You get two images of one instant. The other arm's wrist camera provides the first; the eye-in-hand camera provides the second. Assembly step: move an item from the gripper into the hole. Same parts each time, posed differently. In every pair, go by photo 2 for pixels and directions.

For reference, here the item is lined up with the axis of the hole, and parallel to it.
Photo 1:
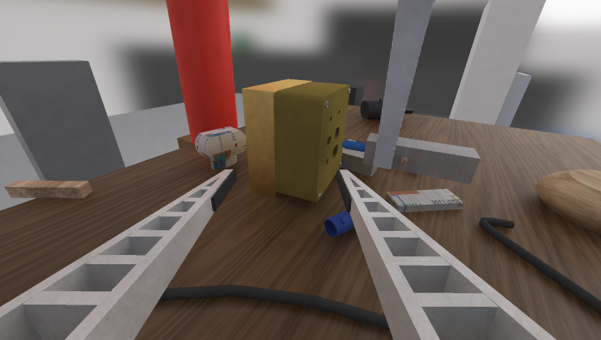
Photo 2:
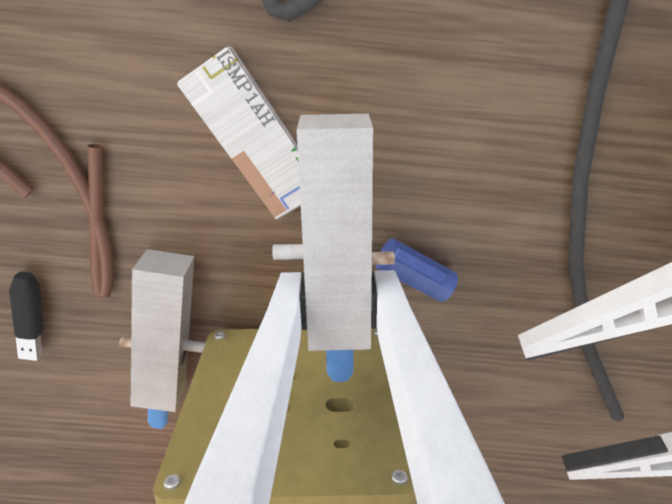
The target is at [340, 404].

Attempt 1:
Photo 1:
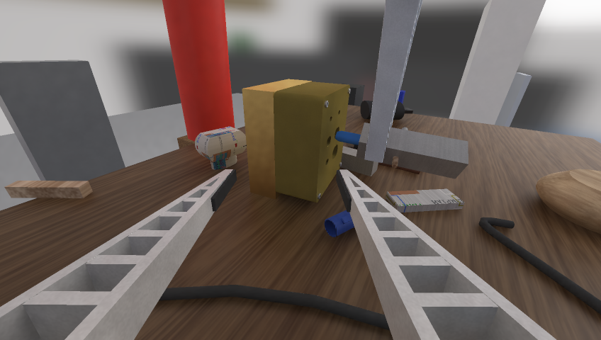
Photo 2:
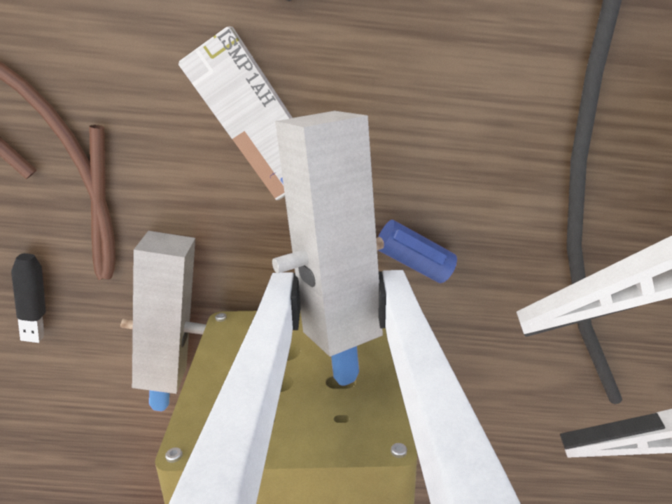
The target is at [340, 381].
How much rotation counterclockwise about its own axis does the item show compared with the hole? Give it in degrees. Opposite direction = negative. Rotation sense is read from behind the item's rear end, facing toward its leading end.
30
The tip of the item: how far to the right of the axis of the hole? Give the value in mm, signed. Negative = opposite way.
2
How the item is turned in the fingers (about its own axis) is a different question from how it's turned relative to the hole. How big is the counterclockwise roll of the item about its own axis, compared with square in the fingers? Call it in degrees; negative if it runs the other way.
30

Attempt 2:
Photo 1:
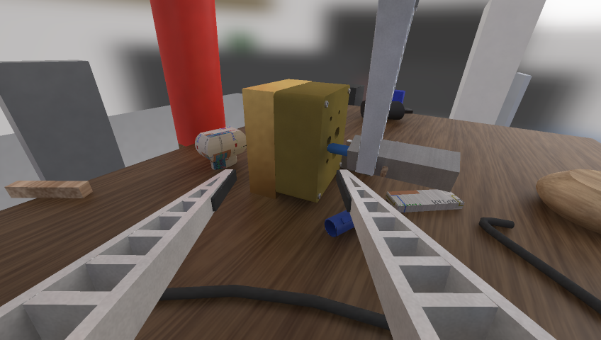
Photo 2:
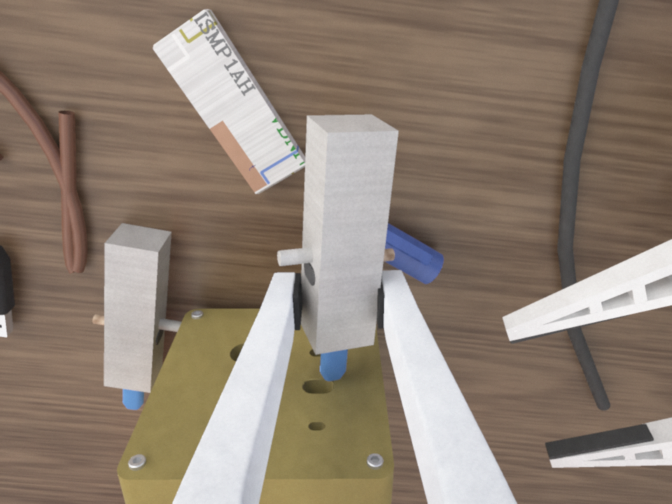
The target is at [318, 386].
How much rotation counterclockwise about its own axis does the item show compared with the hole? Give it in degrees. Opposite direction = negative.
19
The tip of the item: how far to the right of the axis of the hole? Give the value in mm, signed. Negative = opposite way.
5
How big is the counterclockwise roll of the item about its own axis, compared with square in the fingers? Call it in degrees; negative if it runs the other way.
19

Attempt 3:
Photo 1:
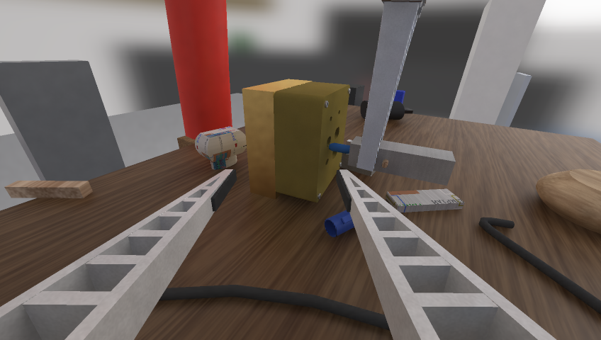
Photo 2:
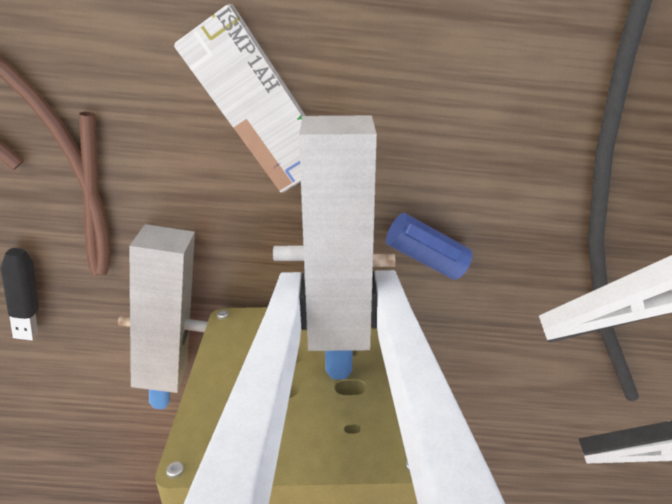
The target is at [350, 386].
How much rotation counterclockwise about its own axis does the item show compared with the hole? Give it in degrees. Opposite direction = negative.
0
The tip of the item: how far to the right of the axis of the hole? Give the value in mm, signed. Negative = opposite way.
-4
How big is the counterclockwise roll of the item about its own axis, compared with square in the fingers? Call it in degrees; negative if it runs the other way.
0

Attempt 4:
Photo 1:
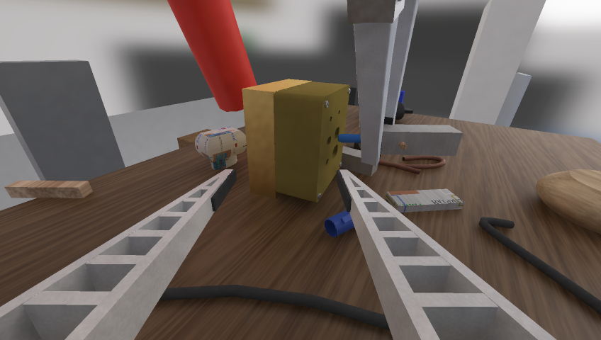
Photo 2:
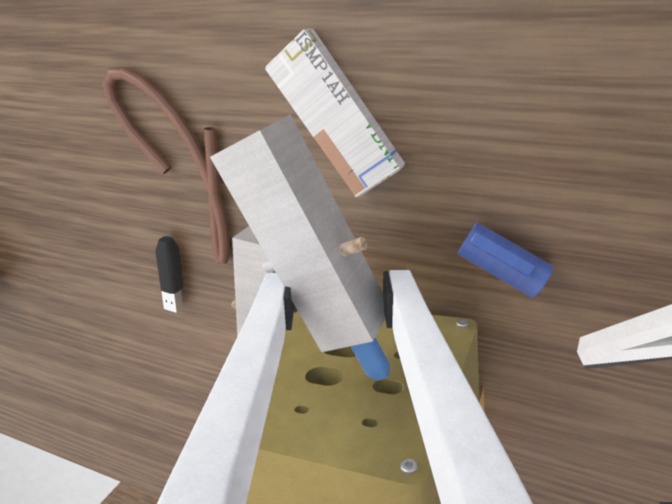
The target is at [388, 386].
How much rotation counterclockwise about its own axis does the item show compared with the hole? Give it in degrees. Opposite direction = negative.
0
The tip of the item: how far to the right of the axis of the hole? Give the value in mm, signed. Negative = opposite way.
-2
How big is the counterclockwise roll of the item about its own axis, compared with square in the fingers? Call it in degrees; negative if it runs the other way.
-26
